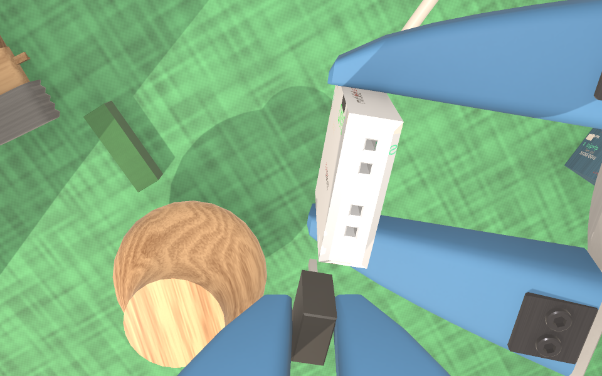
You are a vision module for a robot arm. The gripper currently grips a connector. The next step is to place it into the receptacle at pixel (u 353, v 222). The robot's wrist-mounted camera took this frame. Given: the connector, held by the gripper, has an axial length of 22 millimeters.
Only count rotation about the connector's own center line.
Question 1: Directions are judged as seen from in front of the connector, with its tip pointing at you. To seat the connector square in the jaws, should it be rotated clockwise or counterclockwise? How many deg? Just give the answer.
12° clockwise

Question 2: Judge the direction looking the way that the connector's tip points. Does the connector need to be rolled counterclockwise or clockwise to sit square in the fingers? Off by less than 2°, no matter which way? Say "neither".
counterclockwise

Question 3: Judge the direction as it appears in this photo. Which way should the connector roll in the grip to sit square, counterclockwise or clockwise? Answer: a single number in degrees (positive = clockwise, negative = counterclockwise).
-12

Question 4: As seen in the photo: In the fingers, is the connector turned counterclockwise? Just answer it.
no
